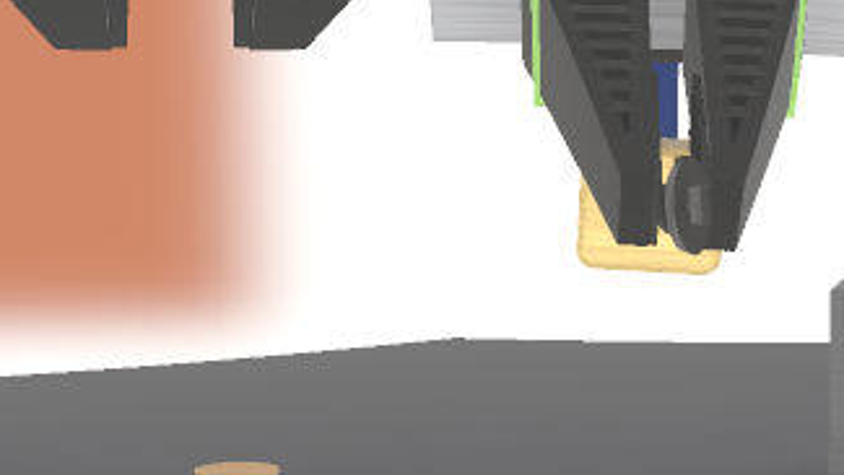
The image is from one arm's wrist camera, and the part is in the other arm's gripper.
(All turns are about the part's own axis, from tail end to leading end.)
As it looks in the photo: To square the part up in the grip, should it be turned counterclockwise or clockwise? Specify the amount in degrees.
clockwise, 7°
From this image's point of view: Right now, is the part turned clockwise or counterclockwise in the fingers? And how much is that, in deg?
counterclockwise, 7°
